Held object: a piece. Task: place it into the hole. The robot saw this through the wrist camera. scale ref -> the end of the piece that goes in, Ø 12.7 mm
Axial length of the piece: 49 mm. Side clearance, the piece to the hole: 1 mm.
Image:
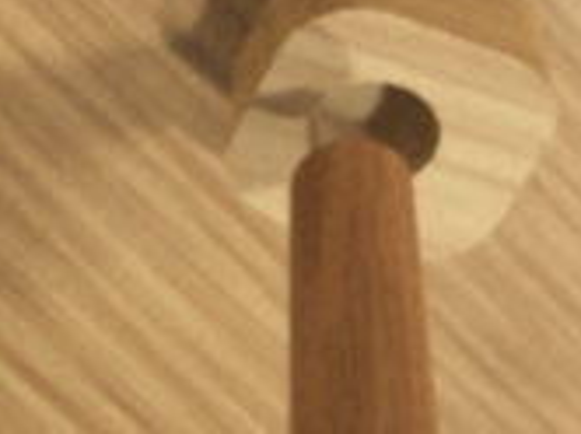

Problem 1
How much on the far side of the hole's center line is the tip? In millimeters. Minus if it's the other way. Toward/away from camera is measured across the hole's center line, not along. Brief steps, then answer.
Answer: Tip at (351, 184), hole at (373, 135)
Gap along the axis ≈ 8.9 mm
Pushed straight in, it lands at (349, 122)
Its miss has a component of 13.5 px toward the camera
Scale that way ≈ 7.25 px/mm
Offset = 13.5 / 7.25 = 1.9 mm
Final answer: -1.9

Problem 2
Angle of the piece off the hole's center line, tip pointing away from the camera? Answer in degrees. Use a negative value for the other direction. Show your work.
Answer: If it were straight, the piece would be seen about 44° from end-on
It's seen about 42° from end-on
Its back end leans 44 - 42 = 2° toward the camera, so its tip points away from the camera
Final answer: 2

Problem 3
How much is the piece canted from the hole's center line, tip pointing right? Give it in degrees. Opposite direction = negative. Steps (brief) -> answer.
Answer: Tip at (351, 184)
20 mm back along its center line: (359, 342)
If it were straight, that would be at (355, 348)
The difference has a component of 3.6 px right
At about 11.06 px/mm, that's 3.6 / 11.06 = 0.3 mm
Its back end leans asin(0.3 / 20) = 1° that way, so its tip points left
Final answer: -1
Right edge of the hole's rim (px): (441, 133)
